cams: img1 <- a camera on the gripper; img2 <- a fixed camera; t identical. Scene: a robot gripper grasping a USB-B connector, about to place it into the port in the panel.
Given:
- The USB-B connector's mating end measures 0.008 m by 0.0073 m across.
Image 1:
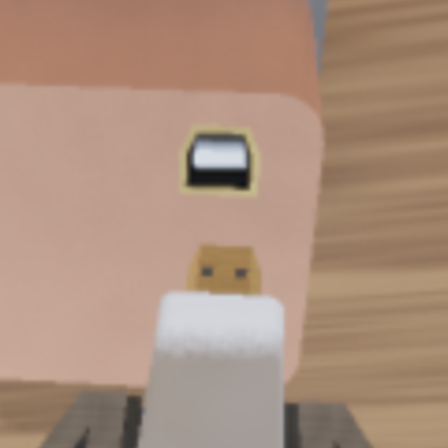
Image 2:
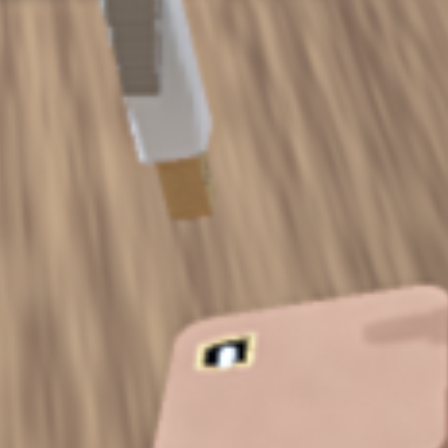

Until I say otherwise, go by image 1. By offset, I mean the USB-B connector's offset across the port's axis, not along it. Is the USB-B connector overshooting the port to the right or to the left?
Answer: right

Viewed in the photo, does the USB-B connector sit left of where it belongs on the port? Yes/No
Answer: No
